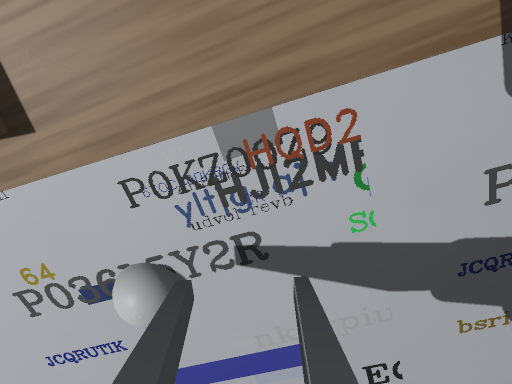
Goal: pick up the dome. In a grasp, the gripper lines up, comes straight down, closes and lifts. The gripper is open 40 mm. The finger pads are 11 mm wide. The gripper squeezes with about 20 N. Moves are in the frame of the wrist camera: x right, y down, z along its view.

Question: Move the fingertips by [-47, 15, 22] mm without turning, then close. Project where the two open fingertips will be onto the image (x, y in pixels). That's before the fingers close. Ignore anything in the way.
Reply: [102, 305] and [187, 303]

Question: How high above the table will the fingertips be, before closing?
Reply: 11 mm

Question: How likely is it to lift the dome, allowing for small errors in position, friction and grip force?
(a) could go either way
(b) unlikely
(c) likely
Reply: a
